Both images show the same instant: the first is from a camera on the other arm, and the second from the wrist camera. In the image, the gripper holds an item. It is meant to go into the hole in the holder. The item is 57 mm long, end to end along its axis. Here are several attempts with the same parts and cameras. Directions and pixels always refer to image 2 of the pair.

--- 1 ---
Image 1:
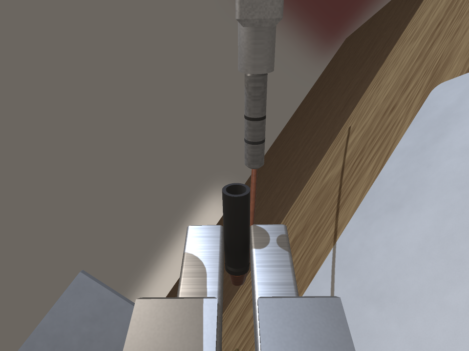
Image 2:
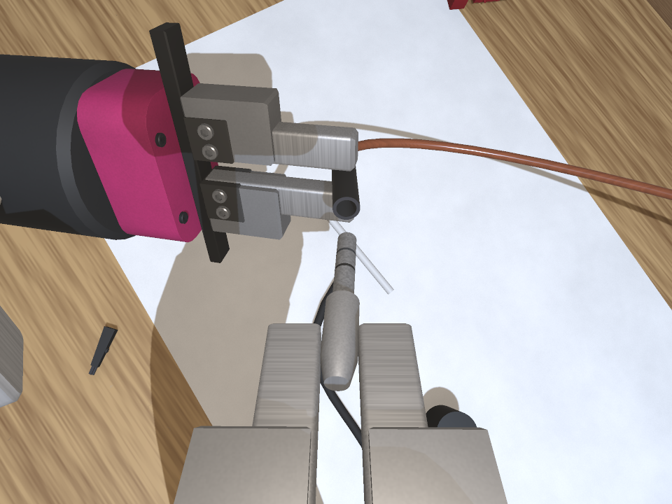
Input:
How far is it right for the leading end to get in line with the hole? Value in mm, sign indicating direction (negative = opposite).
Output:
0
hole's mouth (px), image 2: [346, 208]
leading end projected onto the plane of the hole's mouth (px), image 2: [346, 222]
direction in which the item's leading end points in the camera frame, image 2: [0.07, -0.65, 0.76]

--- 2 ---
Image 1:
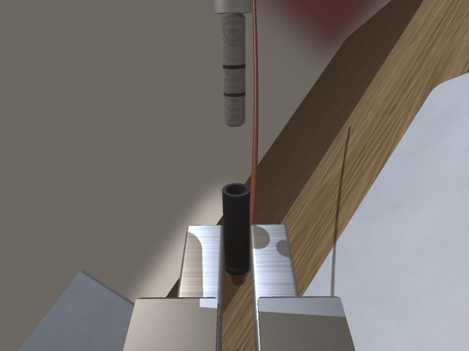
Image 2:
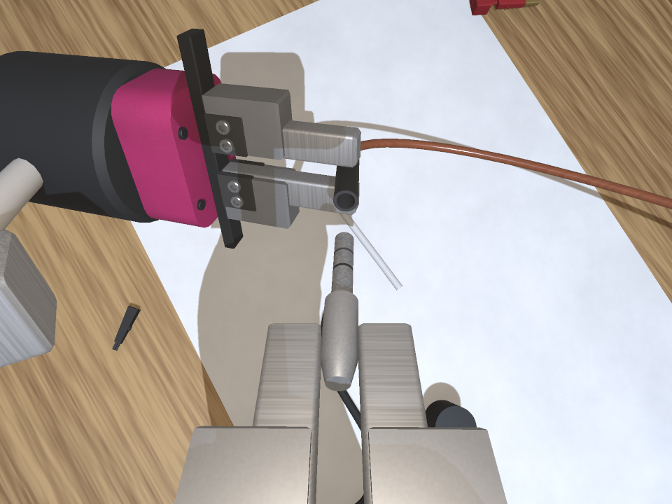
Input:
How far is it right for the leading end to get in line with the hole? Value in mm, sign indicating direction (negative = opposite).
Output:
0
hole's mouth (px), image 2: [345, 201]
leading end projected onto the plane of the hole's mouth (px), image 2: [346, 200]
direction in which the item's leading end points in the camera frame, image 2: [0.05, -0.65, 0.76]

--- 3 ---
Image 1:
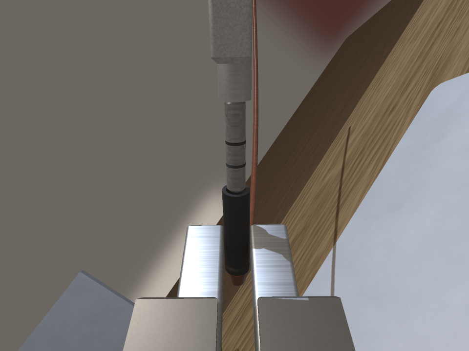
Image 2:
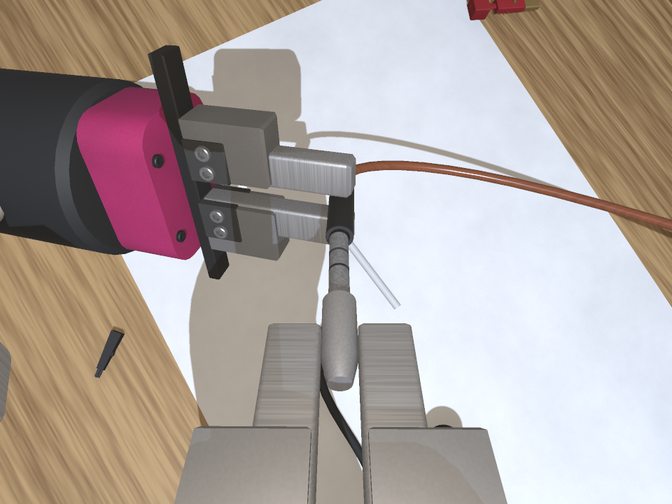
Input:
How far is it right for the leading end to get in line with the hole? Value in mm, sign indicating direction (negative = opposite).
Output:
0
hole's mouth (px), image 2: [339, 237]
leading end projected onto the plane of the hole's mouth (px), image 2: [338, 237]
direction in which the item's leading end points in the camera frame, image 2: [0.01, -0.65, 0.76]

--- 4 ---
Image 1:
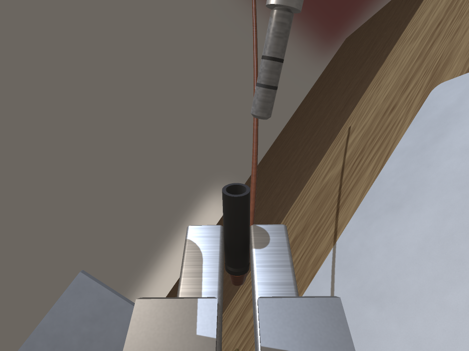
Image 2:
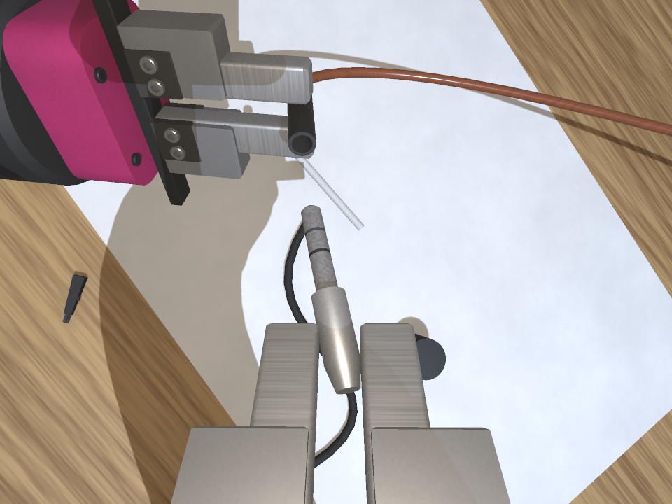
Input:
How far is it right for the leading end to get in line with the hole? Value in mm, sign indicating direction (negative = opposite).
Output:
-1
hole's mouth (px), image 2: [302, 144]
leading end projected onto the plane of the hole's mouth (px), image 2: [307, 162]
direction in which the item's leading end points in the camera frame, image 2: [-0.19, -0.85, 0.49]
